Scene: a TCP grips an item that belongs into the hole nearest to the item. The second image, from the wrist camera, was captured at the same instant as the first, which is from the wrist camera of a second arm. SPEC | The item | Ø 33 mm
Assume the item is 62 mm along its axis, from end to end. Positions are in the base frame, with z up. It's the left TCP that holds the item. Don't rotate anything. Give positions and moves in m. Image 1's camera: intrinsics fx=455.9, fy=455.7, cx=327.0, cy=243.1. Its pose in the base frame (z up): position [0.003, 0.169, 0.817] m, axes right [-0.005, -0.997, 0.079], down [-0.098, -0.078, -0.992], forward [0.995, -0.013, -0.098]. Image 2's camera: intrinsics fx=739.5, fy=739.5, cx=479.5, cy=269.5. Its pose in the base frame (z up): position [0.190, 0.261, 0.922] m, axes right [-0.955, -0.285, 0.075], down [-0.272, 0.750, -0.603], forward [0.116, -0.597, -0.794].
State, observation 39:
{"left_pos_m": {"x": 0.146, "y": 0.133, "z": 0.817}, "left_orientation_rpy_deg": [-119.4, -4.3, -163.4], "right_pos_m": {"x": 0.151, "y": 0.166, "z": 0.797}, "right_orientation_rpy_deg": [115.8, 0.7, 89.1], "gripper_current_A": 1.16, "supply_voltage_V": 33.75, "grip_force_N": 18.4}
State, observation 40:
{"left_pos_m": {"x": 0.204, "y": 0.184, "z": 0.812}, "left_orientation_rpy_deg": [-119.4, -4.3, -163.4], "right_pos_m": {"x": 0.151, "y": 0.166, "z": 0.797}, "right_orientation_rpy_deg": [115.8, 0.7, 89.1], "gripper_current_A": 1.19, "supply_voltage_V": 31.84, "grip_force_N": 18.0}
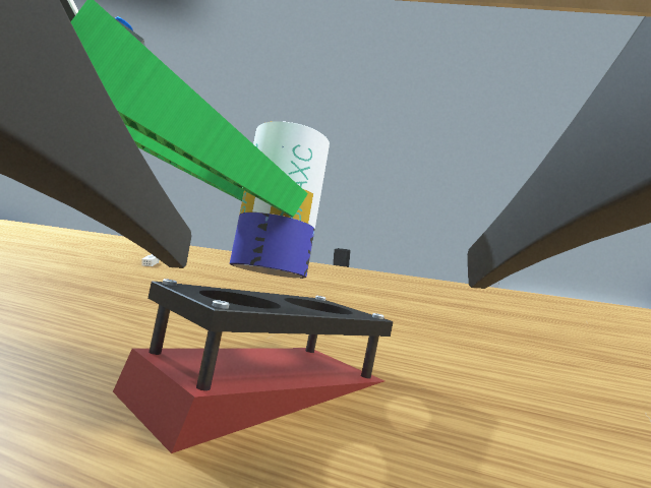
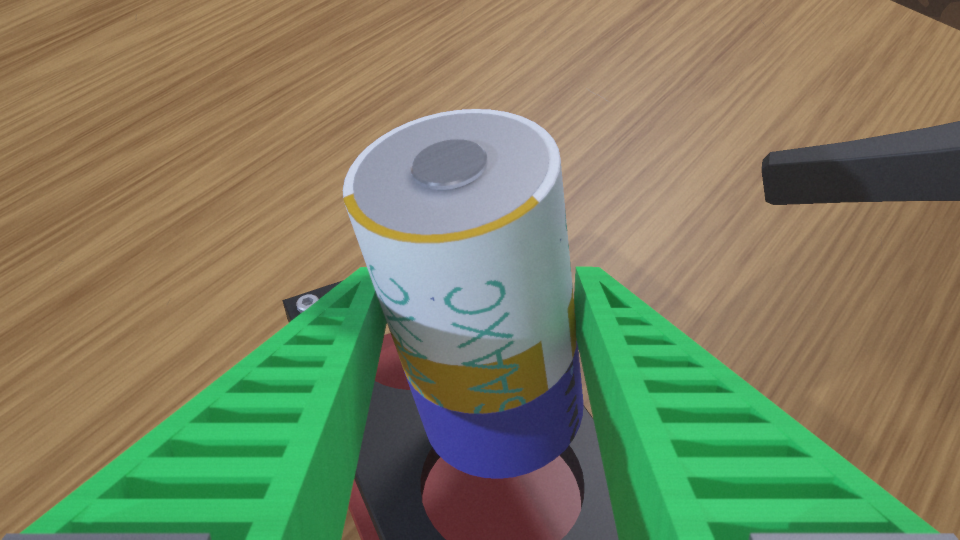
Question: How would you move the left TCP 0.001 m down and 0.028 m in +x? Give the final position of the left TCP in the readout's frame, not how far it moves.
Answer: {"x": 0.232, "y": 0.184, "z": 0.811}
